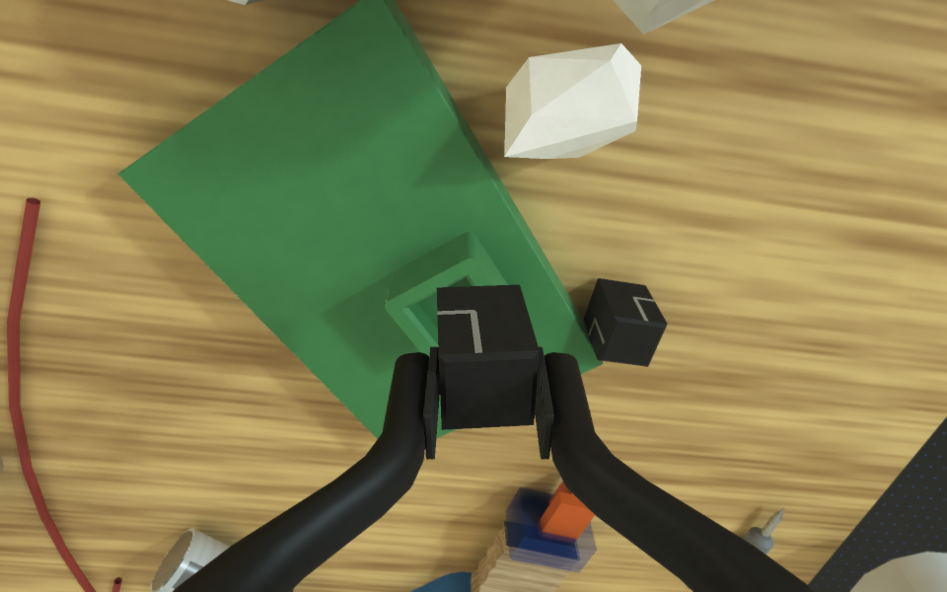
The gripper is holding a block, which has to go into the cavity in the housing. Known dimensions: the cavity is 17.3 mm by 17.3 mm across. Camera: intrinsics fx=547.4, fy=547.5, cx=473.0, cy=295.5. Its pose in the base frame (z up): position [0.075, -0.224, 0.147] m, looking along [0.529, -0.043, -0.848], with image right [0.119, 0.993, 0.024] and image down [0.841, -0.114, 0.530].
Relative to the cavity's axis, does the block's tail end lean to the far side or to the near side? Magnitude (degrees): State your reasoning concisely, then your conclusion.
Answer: If it were straight, the block would be seen about 34° from end-on
It's seen about 33° from end-on
Its tail end leans 34 - 33 = 1° to the near side, so its leading end points to the far side
Final answer: near side, 1 degree
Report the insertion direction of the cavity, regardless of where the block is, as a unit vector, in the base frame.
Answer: [0.00, 0.00, -1.00]
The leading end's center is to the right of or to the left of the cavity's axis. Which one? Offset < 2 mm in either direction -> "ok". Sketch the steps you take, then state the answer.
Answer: Leading end at (477, 318), cavity at (454, 319)
Gap along the axis ≈ 27.9 mm
Pushed straight in, it lands at (474, 253)
Its miss has a component of 21.0 px right
Scale that way ≈ 4.01 px/mm
Offset = 21.0 / 4.01 = 5.2 mm
Final answer: right
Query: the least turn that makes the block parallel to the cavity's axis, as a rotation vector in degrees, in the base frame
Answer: [3, 1, 0]
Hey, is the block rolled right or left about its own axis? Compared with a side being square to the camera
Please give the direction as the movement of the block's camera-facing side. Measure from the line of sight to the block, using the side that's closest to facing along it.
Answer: right
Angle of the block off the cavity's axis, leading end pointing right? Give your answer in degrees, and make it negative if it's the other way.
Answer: -3
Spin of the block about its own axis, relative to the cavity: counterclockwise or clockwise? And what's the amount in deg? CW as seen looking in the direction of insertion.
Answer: clockwise, 31 degrees
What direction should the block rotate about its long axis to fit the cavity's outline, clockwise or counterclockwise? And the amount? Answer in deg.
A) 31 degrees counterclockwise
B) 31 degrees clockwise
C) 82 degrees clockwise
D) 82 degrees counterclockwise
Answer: A
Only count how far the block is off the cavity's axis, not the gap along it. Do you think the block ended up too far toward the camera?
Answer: Yes
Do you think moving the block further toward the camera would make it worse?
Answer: Yes
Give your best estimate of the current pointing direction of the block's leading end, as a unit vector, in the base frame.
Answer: [0.02, -0.05, -1.00]
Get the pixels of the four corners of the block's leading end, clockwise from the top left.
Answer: (441, 289), (514, 286), (511, 345), (443, 348)
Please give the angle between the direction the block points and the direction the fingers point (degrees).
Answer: 5 degrees
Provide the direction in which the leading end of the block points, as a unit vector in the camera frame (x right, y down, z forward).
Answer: [-0.07, -0.50, 0.86]
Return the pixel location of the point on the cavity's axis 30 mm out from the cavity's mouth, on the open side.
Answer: (453, 399)
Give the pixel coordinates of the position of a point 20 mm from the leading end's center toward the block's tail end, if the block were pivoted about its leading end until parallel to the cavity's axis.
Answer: (481, 386)
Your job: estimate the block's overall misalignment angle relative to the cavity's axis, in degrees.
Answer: 3 degrees
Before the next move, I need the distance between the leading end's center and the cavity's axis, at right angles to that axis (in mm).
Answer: 19.8 mm
